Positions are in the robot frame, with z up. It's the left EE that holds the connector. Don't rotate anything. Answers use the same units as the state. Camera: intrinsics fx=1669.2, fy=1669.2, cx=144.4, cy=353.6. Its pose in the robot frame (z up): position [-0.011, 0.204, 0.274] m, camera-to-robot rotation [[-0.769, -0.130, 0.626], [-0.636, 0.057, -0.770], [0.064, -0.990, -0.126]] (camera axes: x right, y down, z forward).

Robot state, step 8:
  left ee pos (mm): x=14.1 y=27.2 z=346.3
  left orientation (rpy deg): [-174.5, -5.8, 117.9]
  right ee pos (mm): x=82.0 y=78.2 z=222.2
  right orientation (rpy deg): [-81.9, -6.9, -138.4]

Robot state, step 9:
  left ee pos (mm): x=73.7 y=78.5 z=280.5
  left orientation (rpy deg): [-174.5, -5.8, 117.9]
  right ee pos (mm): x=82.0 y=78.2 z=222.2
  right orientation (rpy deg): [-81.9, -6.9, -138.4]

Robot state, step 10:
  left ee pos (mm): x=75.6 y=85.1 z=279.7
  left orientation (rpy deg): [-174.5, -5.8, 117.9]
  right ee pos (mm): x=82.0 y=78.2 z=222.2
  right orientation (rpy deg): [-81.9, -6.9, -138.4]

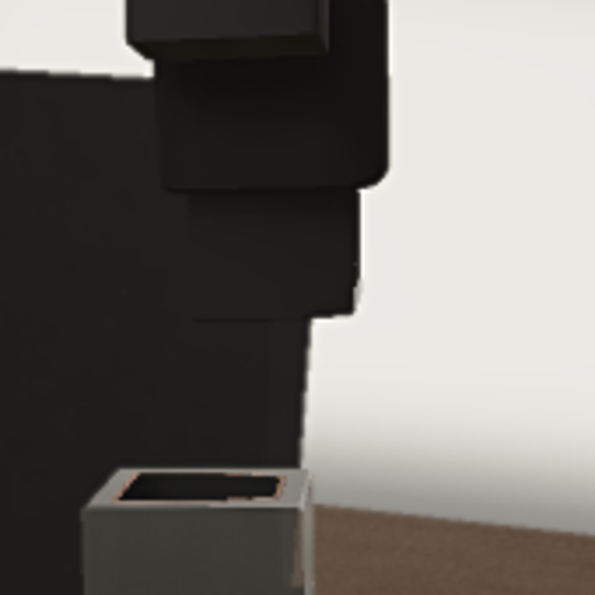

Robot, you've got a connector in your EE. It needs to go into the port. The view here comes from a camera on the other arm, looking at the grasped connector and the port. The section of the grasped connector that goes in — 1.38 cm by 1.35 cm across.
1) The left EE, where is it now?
x=75.6 y=85.1 z=279.7
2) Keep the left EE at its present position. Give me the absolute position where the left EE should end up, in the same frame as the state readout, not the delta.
x=75.6 y=85.1 z=279.7
